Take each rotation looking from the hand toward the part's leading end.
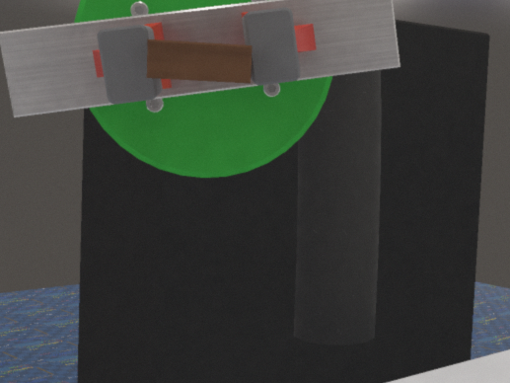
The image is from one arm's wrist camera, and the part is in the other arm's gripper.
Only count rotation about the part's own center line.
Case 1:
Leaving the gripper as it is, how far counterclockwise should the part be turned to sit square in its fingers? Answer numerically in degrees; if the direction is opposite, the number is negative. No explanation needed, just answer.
-10.5
